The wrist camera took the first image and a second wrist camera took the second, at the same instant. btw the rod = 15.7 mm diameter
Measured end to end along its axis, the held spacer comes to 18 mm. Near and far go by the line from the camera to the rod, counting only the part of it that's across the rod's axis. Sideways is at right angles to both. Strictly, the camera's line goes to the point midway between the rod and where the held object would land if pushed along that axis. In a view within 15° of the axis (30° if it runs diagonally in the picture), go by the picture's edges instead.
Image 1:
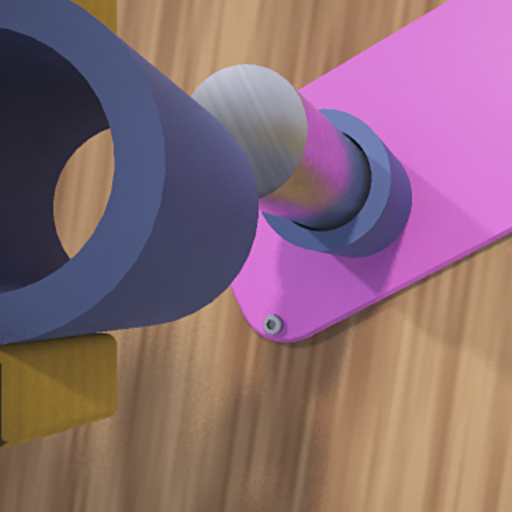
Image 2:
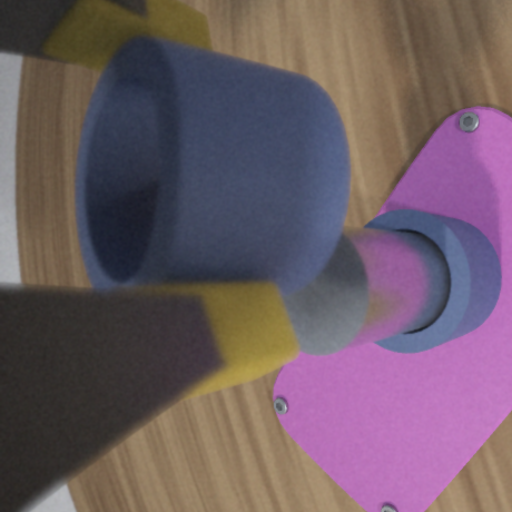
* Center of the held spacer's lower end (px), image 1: [140, 208]
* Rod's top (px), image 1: [242, 133]
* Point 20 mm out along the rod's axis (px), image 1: [97, 47]
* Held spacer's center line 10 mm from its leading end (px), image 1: [67, 187]
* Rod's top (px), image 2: [313, 289]
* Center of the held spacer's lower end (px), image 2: [271, 183]
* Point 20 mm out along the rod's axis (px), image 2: [184, 301]
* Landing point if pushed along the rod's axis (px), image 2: [319, 192]
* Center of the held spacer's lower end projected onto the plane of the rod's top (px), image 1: [197, 221]
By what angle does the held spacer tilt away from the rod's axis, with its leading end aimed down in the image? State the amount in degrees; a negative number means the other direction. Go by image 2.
-5
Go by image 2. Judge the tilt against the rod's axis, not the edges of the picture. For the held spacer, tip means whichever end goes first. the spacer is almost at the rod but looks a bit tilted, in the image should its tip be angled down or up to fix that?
its tip should be angled down.
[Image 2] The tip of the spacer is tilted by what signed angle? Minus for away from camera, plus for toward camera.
+9°
